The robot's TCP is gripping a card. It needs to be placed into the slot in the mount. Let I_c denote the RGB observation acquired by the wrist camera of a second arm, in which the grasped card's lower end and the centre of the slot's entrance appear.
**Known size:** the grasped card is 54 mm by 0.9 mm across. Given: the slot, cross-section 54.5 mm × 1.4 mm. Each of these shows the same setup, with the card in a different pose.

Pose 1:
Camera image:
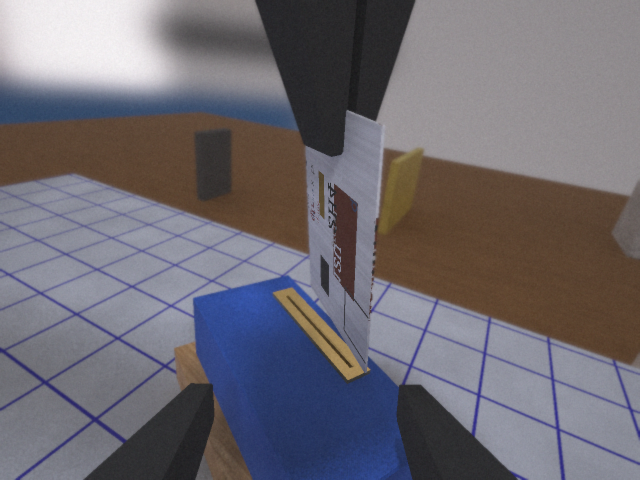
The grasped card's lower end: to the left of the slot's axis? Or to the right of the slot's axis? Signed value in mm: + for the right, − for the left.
8
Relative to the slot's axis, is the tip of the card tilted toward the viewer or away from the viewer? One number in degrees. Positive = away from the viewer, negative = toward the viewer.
6

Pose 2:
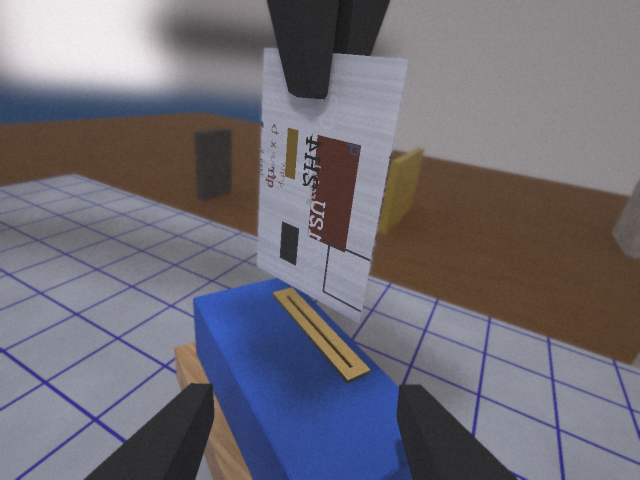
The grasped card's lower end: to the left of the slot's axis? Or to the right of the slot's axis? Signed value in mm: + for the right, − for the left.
-7
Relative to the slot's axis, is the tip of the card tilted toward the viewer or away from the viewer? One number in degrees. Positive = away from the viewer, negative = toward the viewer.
0

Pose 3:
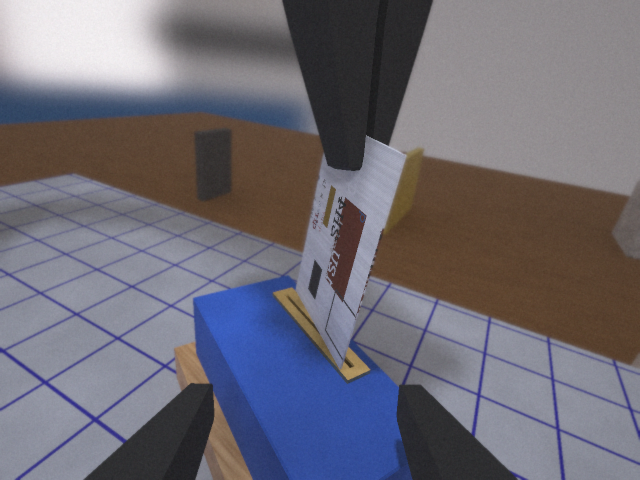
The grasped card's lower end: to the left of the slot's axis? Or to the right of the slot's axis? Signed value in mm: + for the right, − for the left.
0
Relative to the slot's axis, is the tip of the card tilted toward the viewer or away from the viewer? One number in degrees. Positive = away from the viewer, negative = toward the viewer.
0

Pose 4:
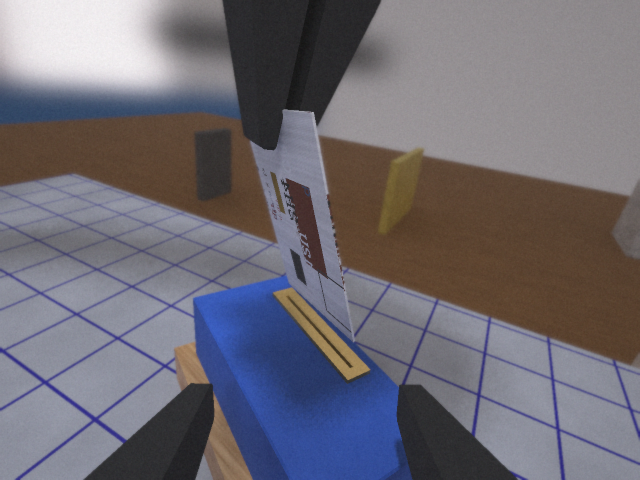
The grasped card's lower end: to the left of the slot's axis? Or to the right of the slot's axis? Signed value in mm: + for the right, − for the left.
0
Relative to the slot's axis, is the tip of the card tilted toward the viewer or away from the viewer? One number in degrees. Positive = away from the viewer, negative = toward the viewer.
5

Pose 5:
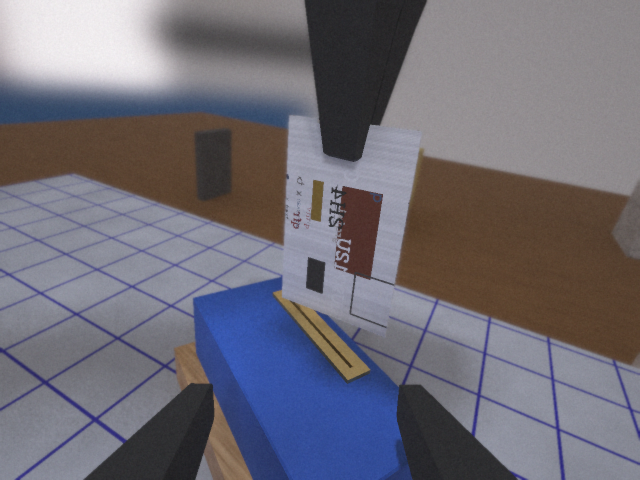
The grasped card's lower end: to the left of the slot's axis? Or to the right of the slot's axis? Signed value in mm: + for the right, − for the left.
6
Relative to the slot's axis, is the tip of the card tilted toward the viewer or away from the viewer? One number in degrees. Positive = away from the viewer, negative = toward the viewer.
-2

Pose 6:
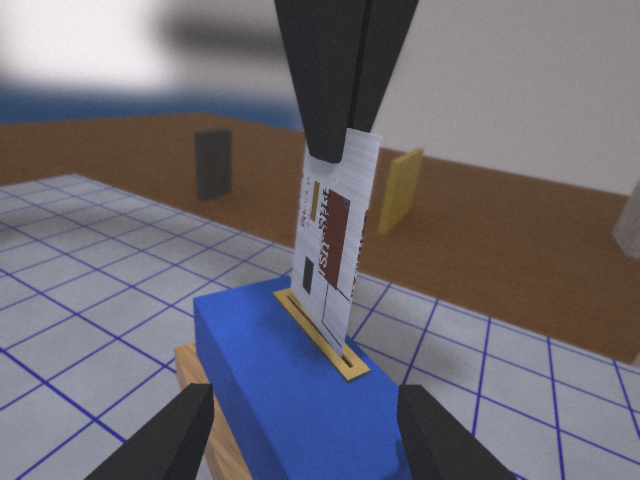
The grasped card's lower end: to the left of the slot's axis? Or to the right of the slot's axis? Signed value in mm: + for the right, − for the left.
-2
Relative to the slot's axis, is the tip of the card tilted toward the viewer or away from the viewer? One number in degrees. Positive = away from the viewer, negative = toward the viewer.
-4

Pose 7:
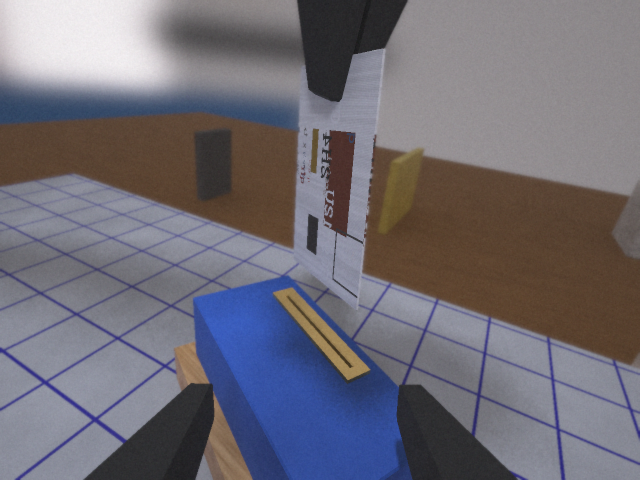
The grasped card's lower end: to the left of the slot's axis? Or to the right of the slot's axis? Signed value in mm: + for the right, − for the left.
0
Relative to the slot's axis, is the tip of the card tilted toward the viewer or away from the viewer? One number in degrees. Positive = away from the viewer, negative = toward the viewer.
-7

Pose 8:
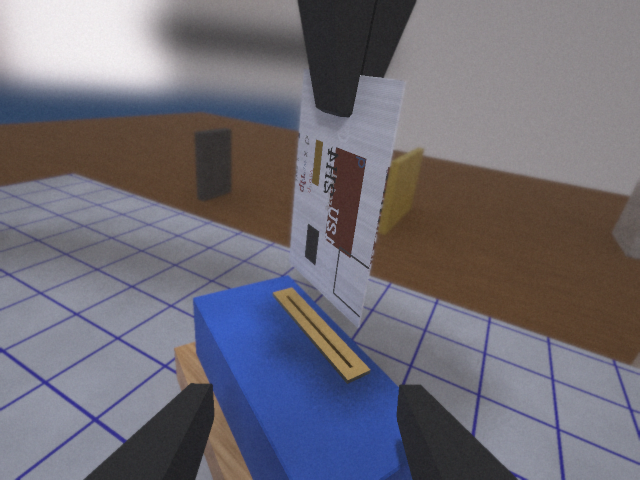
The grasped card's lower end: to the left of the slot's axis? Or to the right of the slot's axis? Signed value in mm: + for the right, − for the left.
0
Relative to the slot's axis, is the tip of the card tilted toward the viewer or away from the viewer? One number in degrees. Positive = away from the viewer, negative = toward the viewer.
0
